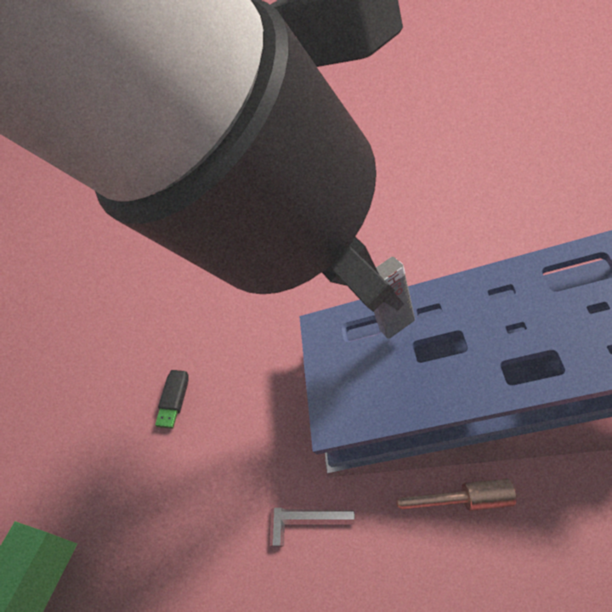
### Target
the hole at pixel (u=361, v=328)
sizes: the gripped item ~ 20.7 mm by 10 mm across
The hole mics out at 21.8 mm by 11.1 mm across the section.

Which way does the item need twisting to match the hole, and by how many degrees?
Clockwise, 27°
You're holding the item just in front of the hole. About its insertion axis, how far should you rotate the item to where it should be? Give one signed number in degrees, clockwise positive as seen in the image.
+27°
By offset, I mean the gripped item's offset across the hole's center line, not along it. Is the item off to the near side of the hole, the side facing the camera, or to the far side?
near
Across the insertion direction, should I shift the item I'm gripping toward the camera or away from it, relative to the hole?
I should shift it away from the camera.
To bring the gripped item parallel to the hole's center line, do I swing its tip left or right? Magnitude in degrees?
right, 3 deg
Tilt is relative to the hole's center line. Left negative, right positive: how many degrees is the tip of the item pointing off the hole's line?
-3°
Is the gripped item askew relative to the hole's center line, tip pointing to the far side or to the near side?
near side
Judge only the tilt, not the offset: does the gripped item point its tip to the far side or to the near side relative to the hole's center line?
near side
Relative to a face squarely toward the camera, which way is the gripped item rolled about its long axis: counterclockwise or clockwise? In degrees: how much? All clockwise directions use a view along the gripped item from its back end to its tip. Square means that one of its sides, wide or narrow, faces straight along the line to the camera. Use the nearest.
counterclockwise, 25 deg
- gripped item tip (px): (397, 324)
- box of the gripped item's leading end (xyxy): [378, 309, 416, 340]
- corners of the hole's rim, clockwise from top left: (344, 325), (376, 317), (379, 331), (346, 340)
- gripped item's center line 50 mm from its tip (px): (383, 272)
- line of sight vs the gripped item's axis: 34 deg
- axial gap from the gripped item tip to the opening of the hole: 14.8 mm
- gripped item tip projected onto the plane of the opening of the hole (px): (401, 336)
